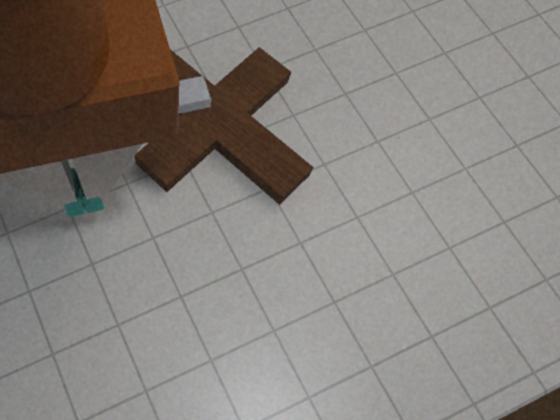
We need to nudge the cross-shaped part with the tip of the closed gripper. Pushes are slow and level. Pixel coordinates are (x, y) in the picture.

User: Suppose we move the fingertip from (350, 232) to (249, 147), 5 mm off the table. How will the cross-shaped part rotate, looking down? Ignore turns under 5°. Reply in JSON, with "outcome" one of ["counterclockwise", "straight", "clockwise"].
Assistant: {"outcome": "straight"}
